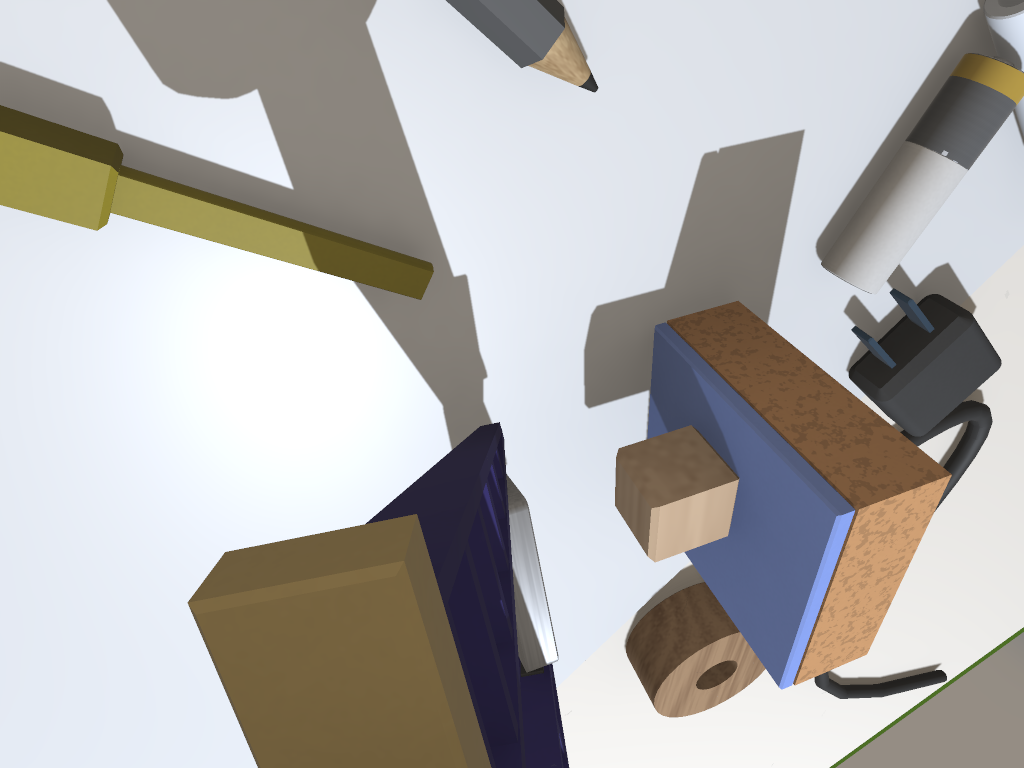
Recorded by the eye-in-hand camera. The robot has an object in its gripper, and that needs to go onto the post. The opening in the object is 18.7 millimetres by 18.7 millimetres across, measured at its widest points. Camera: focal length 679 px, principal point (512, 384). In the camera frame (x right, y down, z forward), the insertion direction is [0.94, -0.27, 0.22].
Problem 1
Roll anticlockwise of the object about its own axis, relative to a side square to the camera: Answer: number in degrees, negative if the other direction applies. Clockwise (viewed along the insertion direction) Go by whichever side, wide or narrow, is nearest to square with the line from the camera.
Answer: -30

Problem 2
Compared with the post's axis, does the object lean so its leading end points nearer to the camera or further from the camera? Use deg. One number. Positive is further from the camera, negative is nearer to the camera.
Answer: 0

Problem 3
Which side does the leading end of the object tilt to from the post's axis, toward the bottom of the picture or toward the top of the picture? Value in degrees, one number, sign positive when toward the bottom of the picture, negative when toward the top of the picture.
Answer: 1

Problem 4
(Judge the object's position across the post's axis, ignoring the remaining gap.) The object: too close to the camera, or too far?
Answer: Too close

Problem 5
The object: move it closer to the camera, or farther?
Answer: Farther

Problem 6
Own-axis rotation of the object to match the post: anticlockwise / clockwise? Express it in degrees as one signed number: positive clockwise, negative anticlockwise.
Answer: 22
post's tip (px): (631, 506)
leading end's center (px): (517, 542)
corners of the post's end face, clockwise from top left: (616, 457), (651, 508), (647, 556), (614, 505)
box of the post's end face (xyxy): [614, 457, 651, 556]
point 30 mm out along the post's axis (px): (499, 552)
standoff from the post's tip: 26.1 mm
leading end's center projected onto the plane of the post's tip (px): (632, 503)
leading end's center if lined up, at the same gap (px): (517, 545)
